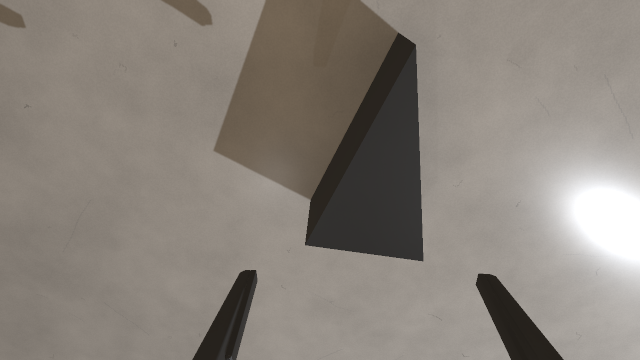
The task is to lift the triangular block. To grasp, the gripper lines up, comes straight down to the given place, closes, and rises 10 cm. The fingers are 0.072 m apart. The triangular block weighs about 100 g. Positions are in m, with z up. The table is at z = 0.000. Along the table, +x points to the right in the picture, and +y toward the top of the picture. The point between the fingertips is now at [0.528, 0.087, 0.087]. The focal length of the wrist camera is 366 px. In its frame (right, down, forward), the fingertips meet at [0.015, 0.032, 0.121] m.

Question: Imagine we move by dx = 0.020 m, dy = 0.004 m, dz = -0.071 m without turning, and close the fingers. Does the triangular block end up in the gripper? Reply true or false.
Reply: true

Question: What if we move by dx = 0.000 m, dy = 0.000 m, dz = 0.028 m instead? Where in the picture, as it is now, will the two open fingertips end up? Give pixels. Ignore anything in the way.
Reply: [237, 346] and [512, 353]

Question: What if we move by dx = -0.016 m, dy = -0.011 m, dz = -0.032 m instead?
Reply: [237, 243] and [407, 245]

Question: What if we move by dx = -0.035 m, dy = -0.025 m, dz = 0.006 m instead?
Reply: [161, 339] and [365, 343]

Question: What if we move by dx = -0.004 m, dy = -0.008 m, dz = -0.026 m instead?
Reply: [261, 244] and [440, 247]

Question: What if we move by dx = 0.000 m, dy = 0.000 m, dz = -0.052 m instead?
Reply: [278, 196] and [437, 197]

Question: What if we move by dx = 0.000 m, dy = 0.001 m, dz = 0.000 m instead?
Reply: [257, 272] and [477, 276]

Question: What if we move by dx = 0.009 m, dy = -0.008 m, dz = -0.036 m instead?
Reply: [294, 232] and [465, 234]
